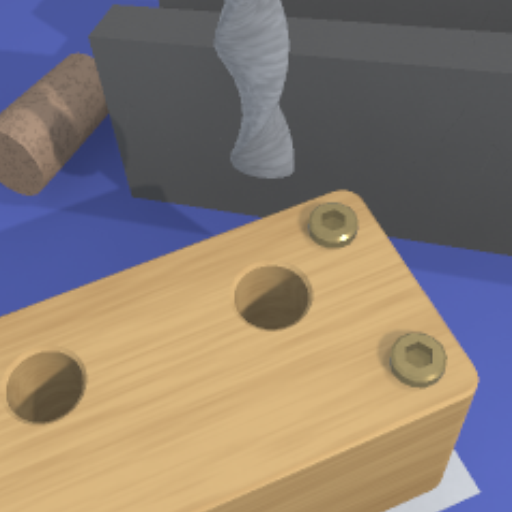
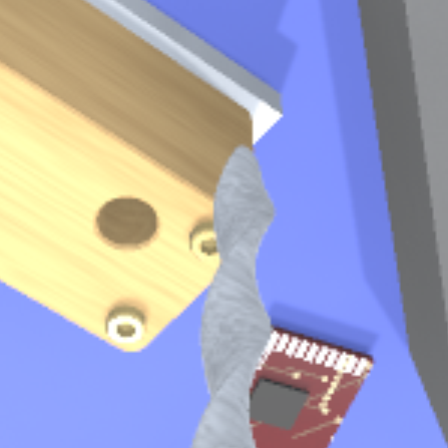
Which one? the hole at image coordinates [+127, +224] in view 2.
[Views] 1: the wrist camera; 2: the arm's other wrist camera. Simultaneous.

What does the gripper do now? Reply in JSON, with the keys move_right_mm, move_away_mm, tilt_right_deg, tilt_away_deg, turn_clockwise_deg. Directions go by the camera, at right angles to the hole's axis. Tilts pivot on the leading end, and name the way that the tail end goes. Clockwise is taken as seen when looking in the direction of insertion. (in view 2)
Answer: {"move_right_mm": -16.2, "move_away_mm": 10.4, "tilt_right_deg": 4, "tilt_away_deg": 0, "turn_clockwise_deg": 0}
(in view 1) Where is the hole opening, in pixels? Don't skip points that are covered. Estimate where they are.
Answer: [271, 294]
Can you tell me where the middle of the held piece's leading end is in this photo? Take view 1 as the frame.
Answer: [262, 166]
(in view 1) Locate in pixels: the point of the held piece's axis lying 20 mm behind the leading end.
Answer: [252, 56]
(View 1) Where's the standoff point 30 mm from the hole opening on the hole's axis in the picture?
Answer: [264, 114]
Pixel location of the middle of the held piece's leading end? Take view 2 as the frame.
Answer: [247, 169]
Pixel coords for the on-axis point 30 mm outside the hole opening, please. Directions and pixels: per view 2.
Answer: [107, 397]
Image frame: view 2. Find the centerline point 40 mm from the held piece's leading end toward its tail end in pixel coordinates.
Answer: [231, 410]
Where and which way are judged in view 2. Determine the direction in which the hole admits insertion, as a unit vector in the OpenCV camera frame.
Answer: [0.00, -0.43, 0.90]
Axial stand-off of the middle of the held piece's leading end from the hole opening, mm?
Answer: 0.3 mm
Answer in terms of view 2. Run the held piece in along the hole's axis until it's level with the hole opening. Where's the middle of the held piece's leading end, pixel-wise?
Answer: [247, 168]
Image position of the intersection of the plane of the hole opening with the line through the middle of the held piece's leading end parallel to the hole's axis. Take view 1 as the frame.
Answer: [262, 167]
